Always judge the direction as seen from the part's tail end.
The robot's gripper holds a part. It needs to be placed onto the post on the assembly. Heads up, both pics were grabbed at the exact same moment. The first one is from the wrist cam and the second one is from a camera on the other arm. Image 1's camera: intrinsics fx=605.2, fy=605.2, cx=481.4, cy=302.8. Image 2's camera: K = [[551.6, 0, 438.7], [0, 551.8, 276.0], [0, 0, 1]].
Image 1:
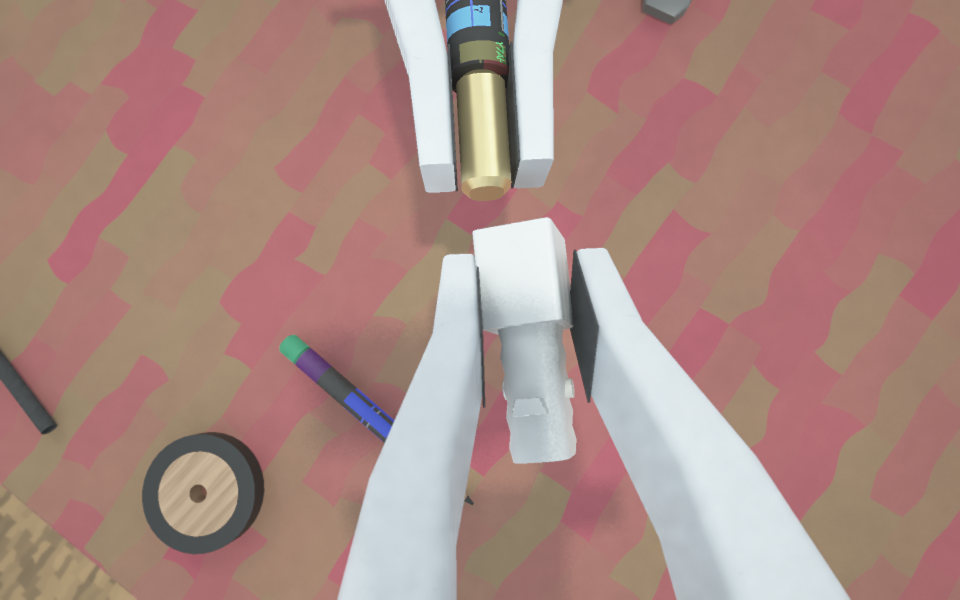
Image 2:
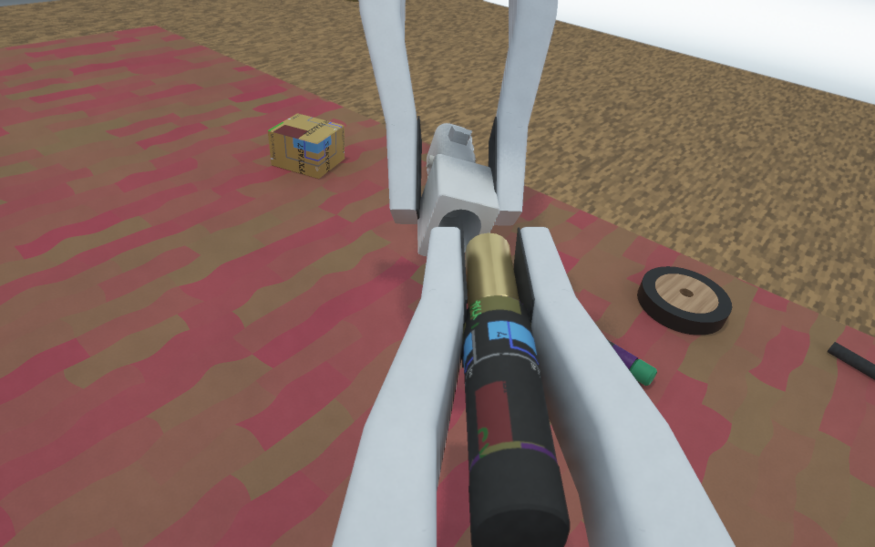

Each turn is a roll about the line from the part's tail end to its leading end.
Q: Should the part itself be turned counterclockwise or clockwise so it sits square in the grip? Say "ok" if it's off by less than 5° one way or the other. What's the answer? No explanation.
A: Clockwise
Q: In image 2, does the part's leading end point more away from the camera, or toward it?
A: Toward
